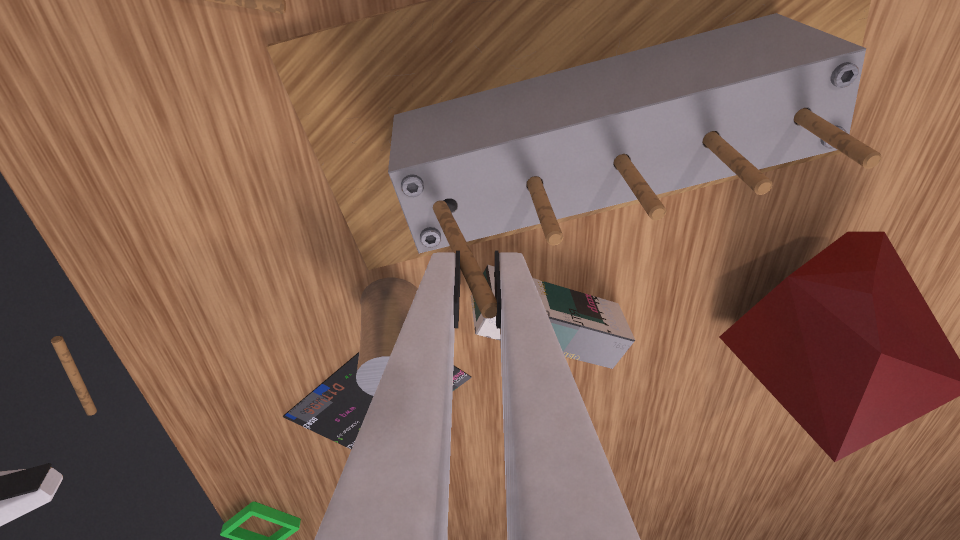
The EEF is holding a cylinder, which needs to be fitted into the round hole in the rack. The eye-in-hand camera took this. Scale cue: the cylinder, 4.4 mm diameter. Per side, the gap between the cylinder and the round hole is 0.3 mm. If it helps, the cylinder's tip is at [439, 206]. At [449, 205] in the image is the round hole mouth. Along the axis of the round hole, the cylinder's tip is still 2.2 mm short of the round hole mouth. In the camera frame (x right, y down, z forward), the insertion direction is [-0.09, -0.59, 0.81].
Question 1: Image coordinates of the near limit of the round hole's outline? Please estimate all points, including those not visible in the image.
[448, 198]
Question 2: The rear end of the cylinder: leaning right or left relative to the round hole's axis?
right
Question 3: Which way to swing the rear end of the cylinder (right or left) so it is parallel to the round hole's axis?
left
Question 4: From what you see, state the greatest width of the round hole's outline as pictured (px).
17 px
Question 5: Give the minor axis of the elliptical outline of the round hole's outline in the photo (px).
14 px
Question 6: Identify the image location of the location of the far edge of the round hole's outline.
[449, 213]
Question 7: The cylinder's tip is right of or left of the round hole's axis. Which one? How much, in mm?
left, 3 mm
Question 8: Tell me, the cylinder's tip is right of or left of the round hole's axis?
left
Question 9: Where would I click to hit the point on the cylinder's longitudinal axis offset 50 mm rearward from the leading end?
[491, 311]
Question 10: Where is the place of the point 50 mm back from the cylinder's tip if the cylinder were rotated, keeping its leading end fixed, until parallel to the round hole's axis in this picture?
[446, 322]
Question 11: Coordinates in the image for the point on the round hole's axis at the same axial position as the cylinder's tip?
[449, 209]
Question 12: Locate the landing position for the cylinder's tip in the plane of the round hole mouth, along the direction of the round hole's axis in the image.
[439, 202]
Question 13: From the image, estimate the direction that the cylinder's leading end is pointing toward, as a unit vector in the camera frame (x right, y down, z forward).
[-0.28, -0.54, 0.80]
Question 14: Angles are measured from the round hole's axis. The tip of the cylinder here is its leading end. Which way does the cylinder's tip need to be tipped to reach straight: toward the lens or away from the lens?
Toward the lens, by 1.6°.
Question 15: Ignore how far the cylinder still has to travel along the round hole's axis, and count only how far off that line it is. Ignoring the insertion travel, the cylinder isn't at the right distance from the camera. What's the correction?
Move it farther from the camera.
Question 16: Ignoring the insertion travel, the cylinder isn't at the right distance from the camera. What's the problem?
It's too close to the camera.
